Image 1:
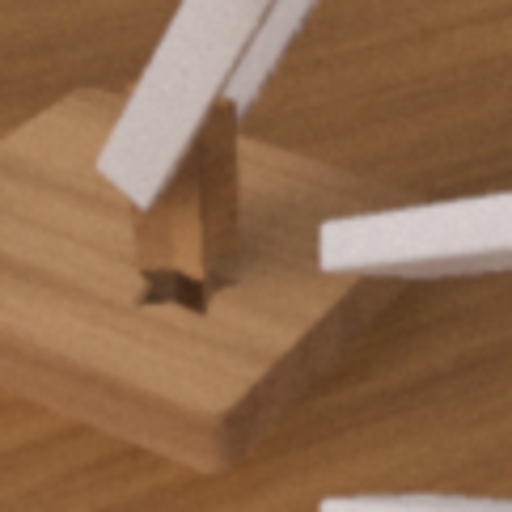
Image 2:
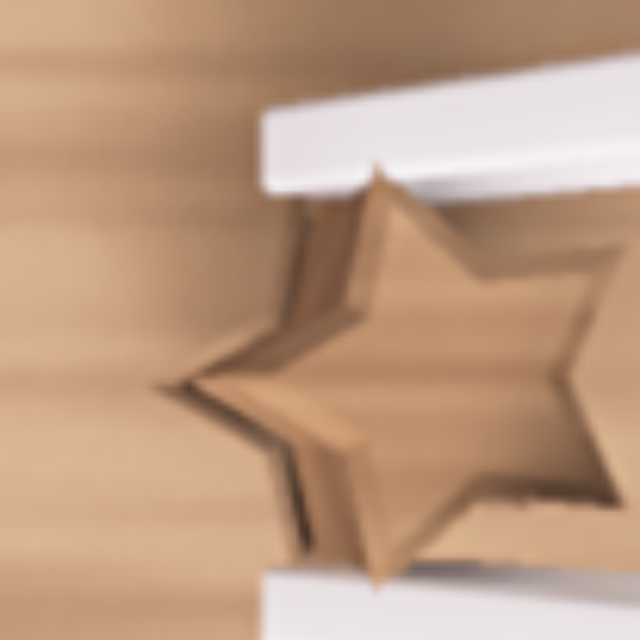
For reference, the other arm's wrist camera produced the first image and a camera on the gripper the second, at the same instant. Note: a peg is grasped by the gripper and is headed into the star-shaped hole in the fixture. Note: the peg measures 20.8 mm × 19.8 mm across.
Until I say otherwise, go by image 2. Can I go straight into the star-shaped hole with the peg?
Yes. It's lined up and straight, so slide it straight in.
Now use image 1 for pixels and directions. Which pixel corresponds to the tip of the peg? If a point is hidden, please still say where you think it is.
(183, 255)
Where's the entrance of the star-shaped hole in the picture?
(184, 280)
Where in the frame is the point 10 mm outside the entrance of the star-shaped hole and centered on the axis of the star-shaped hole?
(182, 238)
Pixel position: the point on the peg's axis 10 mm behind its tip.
(181, 211)
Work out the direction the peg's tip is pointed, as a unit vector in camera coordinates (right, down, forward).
[-0.04, 0.76, 0.64]
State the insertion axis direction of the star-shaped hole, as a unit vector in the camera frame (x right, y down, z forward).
[-0.04, 0.76, 0.65]
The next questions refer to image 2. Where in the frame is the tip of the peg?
(371, 381)
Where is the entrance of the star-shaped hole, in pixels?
(361, 384)
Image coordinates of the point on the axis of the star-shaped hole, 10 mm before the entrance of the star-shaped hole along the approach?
(378, 383)
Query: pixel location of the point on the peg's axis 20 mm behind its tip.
(411, 379)
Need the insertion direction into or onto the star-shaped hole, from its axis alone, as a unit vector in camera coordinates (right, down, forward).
[-0.12, 0.00, 0.99]
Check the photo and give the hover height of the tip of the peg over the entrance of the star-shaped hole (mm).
6
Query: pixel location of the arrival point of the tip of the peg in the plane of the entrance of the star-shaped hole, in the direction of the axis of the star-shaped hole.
(361, 382)
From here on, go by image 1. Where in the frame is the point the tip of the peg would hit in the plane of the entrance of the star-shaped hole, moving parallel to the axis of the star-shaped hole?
(185, 280)
